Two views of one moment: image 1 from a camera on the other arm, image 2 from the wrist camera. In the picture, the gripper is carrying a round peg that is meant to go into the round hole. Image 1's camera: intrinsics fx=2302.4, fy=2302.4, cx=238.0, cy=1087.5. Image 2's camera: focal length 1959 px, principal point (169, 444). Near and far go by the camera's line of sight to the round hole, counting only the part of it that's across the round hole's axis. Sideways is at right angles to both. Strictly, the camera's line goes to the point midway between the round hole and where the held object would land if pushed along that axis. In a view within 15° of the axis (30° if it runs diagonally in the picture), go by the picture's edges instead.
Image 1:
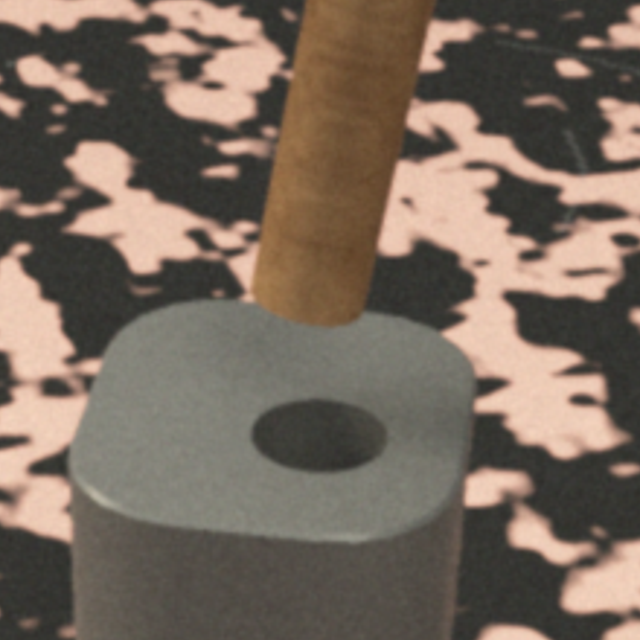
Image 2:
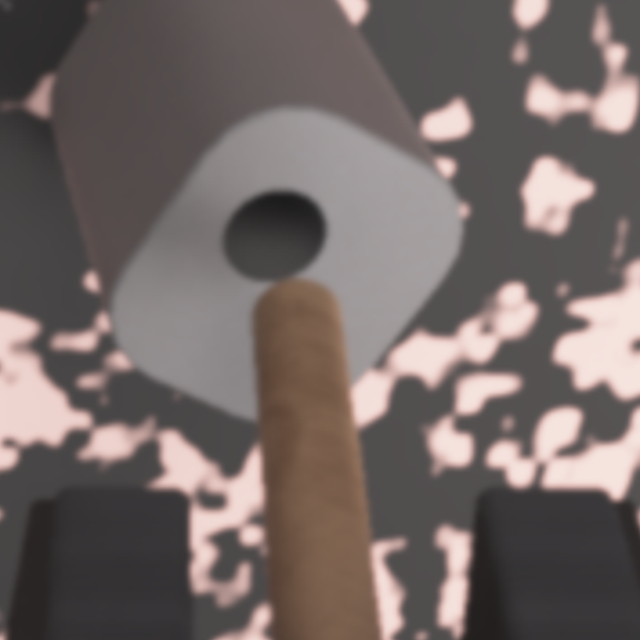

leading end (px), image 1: (306, 299)
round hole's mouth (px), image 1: (319, 435)
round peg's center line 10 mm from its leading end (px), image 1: (338, 153)
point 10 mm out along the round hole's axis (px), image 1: (325, 301)
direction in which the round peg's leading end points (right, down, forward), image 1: [-0.18, 0.72, 0.67]
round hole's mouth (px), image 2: (275, 236)
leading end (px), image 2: (296, 317)
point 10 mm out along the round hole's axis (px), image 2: (301, 296)
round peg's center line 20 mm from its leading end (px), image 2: (309, 457)
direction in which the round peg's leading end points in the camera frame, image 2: [0.00, -0.60, 0.80]
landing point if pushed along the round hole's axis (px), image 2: (273, 264)
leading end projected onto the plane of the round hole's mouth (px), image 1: (301, 415)

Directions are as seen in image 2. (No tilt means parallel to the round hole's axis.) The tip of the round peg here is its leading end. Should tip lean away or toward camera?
toward

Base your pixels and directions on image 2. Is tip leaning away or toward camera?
away

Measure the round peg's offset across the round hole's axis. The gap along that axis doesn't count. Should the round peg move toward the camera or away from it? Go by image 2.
toward

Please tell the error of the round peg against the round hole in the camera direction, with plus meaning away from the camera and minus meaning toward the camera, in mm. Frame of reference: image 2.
+2.6 mm

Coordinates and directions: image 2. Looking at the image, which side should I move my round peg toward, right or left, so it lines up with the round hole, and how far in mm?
Right, 1.1 mm

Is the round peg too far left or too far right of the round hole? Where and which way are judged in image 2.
left

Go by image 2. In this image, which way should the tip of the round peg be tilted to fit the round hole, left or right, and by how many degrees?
Left, 10 degrees

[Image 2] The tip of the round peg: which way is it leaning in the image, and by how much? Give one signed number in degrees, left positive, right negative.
-10°
